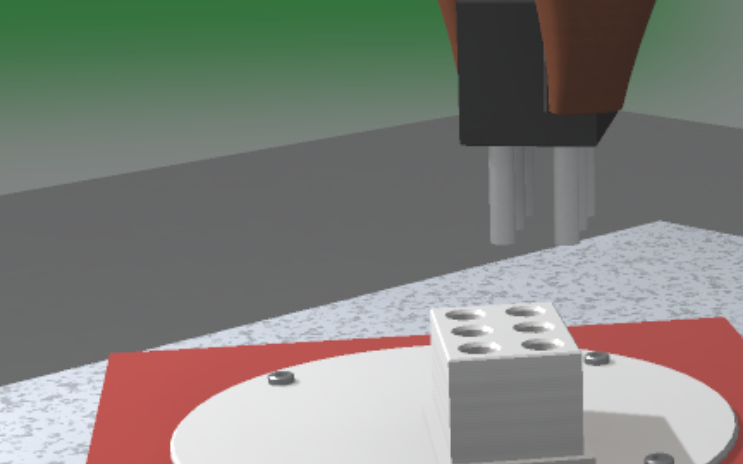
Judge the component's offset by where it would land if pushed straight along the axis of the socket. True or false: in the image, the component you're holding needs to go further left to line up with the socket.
True
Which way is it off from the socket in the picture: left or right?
Right
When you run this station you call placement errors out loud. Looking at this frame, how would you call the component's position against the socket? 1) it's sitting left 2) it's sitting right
2
